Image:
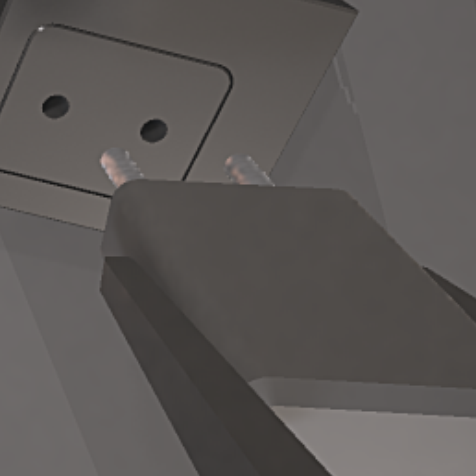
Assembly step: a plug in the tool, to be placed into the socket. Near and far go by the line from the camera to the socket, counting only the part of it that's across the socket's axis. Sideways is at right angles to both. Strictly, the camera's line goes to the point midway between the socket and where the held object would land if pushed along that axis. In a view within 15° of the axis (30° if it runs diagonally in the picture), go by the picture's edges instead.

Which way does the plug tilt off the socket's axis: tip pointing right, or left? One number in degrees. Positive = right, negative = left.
2
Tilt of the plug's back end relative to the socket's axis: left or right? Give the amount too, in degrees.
2 deg left
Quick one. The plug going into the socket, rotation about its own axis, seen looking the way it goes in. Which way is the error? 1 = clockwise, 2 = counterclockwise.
2
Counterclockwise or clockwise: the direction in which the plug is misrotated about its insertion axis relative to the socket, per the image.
counterclockwise
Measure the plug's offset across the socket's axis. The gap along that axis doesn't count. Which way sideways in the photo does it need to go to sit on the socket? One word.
left
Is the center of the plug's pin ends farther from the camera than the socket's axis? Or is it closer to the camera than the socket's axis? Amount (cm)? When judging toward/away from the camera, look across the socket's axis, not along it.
0.4 cm closer
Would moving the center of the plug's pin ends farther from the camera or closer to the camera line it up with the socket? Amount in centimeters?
0.4 cm farther
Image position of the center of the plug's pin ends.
[175, 160]
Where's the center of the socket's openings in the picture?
[104, 118]
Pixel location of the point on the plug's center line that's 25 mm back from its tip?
[249, 261]
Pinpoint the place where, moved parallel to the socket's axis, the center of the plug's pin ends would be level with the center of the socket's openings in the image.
[114, 87]
